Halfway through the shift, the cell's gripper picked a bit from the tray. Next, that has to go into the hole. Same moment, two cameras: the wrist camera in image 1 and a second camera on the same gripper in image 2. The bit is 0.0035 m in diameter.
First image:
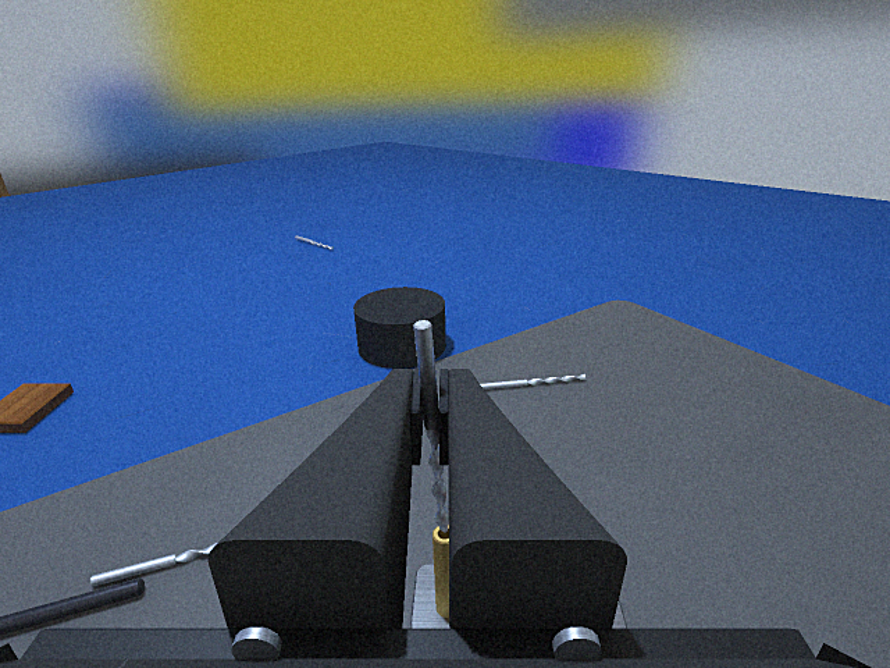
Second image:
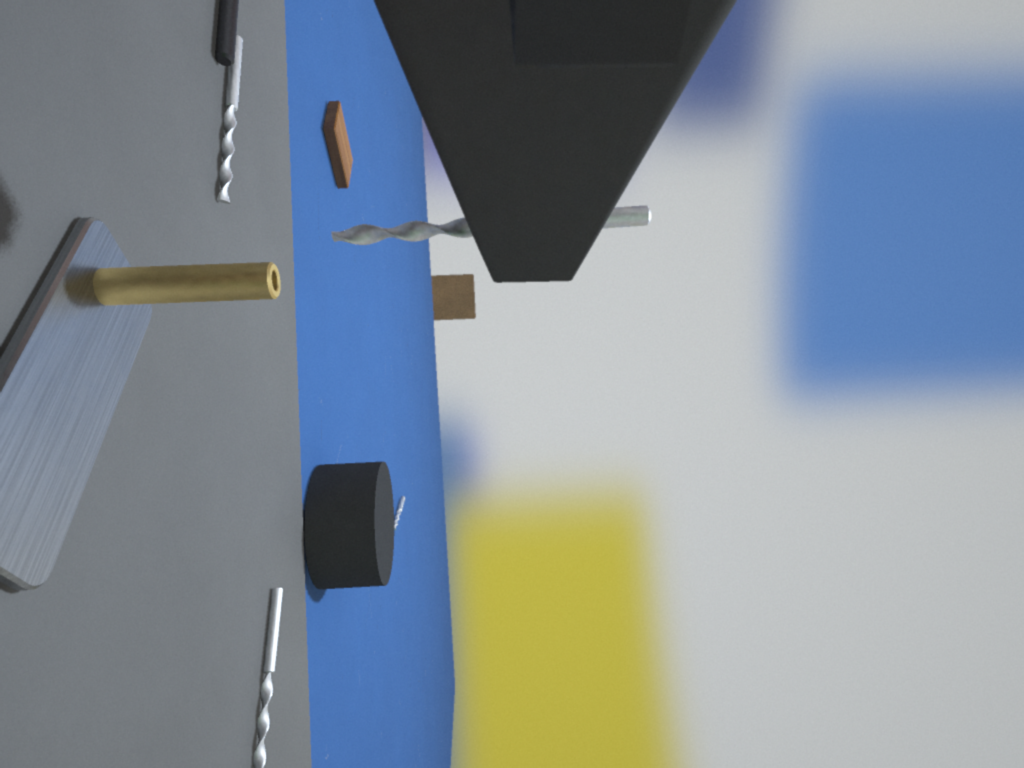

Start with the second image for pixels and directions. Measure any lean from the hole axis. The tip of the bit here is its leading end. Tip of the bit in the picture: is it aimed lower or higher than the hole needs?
lower

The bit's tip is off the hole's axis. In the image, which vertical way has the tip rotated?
Down

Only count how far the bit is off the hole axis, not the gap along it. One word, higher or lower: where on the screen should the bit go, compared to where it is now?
lower

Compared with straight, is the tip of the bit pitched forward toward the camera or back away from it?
The tip is pitched forward toward the camera.

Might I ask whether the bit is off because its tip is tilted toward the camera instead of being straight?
Yes

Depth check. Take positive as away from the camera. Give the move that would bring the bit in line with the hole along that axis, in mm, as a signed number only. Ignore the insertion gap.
+6.3

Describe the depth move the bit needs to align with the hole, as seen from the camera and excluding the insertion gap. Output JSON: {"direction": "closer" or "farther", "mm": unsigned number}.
{"direction": "farther", "mm": 6.3}

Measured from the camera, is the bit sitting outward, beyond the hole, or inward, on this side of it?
Inward
